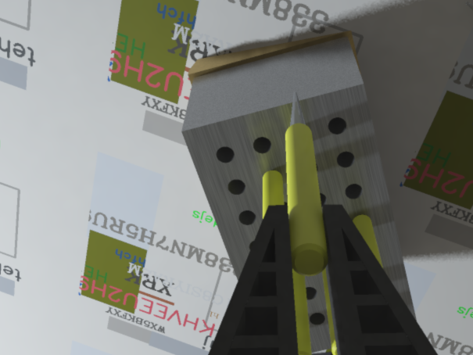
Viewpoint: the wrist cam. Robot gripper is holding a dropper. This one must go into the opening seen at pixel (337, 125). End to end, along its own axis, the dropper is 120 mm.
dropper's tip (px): [295, 93]
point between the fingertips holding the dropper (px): [304, 222]
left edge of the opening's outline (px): [328, 127]
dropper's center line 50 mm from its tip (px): [299, 143]
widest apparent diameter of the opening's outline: 19 px
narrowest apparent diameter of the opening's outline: 17 px
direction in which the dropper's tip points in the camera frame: [-0.02, -0.45, 0.89]
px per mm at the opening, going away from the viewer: 2.3
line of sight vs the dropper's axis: 17 deg
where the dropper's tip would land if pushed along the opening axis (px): [293, 78]
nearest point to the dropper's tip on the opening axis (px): [341, 142]
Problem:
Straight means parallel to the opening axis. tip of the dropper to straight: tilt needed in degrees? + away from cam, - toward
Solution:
-4°
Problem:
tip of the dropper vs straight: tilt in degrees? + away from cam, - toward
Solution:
+4°
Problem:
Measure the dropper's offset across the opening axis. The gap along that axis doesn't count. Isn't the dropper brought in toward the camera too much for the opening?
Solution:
Yes
